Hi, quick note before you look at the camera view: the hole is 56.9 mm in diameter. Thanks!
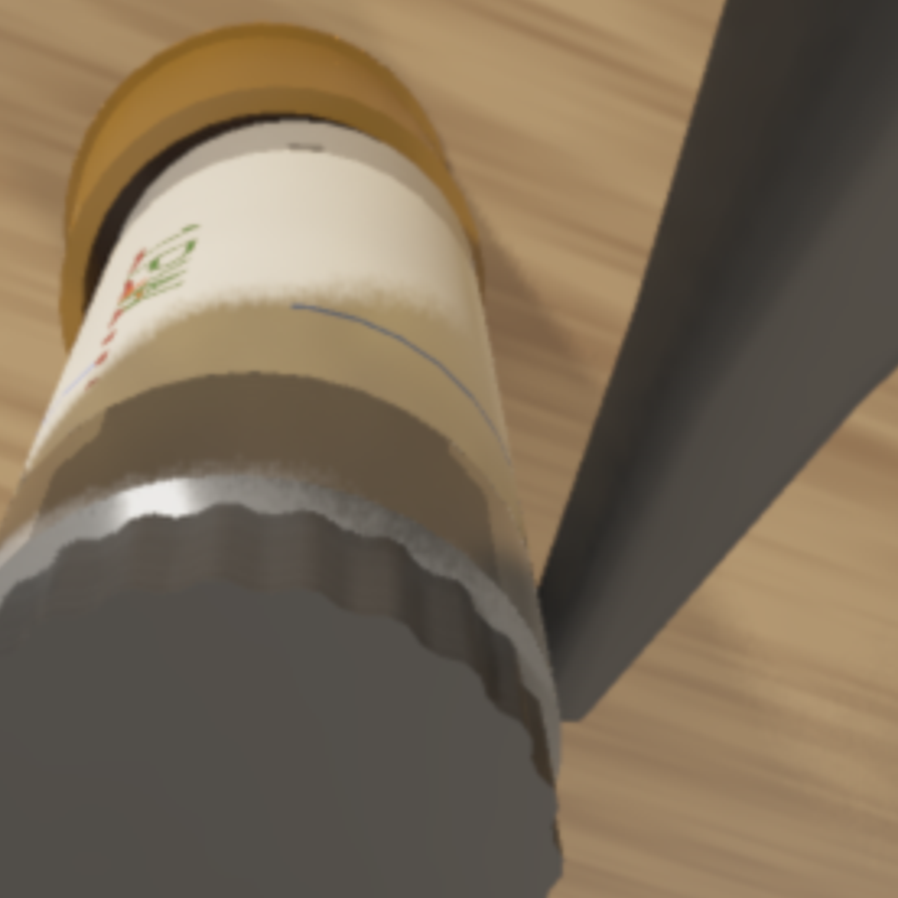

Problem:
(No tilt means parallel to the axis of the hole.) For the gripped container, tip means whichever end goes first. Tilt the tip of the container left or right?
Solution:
Left
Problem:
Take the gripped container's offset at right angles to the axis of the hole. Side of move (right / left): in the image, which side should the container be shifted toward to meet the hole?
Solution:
Left
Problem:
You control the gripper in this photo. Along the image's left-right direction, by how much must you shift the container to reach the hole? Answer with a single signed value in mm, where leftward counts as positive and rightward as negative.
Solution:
+3.0 mm
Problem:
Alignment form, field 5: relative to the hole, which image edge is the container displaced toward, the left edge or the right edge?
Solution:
Right edge
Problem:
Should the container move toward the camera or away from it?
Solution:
away
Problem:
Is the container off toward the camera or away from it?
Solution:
toward
